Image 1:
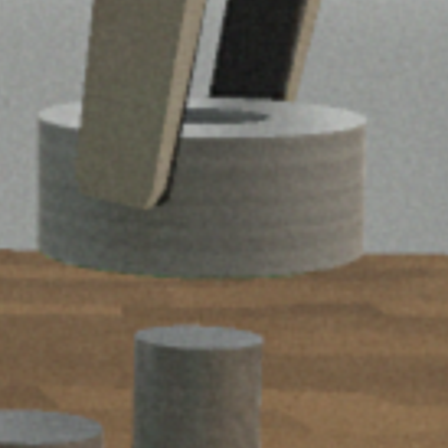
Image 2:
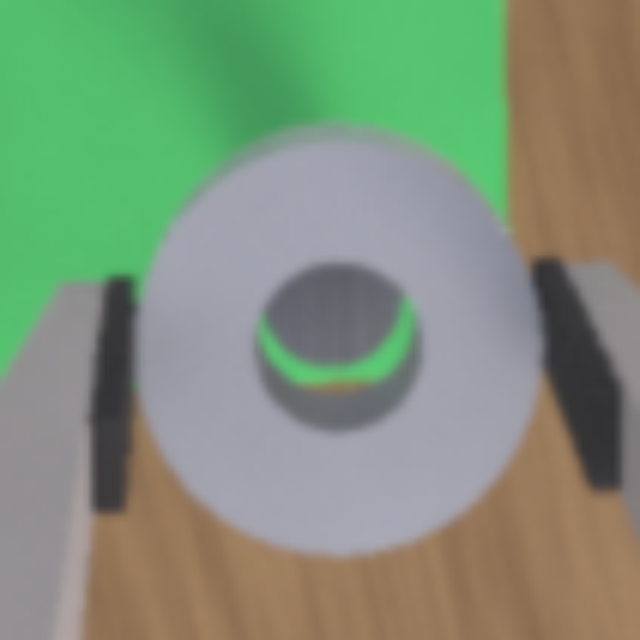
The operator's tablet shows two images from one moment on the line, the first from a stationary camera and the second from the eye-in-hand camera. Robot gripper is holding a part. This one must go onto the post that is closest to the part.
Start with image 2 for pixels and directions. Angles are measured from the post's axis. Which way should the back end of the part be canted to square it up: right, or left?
It should be canted right.
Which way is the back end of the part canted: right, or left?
It's canted left.
